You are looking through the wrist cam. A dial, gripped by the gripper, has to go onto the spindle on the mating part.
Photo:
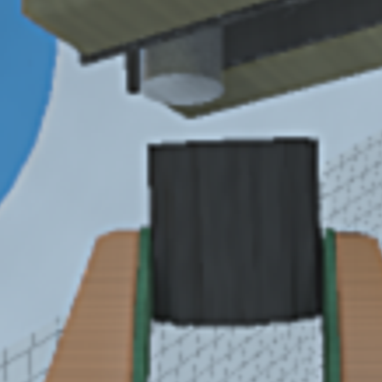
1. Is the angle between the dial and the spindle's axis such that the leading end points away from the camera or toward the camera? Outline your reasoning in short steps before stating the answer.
If it were straight, the dial would be seen about 71° from end-on
It's seen about 88° from end-on
Its back end leans 88 - 71 = 17° away from the camera, so its leading end points toward the camera
So: Toward
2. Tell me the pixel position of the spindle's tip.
[181, 89]
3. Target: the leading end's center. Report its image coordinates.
[232, 141]
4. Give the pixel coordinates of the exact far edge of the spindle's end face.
[182, 104]
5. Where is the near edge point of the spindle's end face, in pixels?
[180, 74]
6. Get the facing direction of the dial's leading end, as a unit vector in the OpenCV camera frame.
[-0.04, -1.00, 0.01]
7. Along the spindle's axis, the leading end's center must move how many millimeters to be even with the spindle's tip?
5.3 mm
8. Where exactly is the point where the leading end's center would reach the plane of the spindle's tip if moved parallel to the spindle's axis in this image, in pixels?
[231, 89]
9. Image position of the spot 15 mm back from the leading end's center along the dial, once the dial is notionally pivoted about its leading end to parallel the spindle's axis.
[234, 295]
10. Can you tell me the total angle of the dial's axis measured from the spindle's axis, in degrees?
18°
